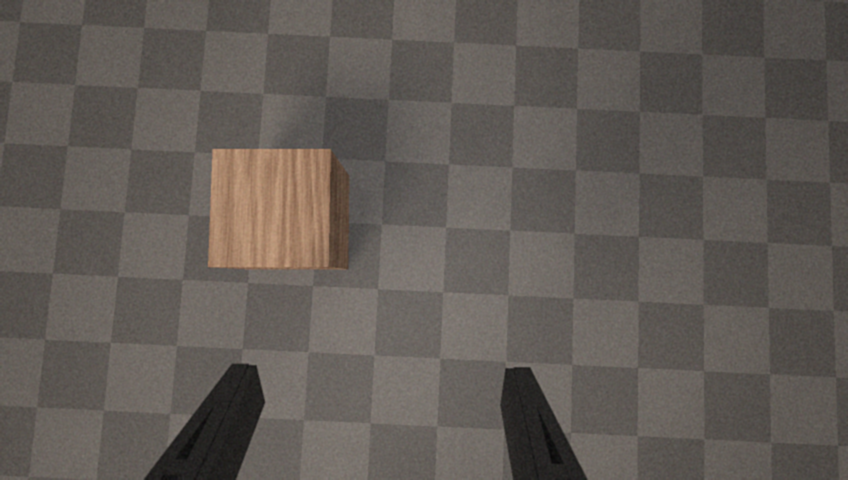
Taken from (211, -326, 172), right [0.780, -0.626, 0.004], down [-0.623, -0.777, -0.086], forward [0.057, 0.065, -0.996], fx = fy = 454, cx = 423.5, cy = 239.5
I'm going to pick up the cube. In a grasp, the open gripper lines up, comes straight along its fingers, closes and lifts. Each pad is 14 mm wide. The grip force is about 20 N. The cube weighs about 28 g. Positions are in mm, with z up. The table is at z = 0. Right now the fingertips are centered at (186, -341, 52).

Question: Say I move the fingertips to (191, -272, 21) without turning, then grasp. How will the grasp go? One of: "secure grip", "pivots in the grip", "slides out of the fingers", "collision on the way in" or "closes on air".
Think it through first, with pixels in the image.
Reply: Open fingertips: (183, 188) and (367, 191)
Their height above the table: 21 mm
Way in: clear.
The fingers overlap it by 23 mm from their tips.
Width at the pads: 36 mm
Once gripped, the pads press on it head-on.
Weight: about 28 g
Center of mass: (287, 215)
The pads can hold that.
Answer: secure grip

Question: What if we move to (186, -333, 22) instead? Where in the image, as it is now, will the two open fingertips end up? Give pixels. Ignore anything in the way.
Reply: (281, 343) and (471, 345)

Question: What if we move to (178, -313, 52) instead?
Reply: (172, 319) and (410, 322)
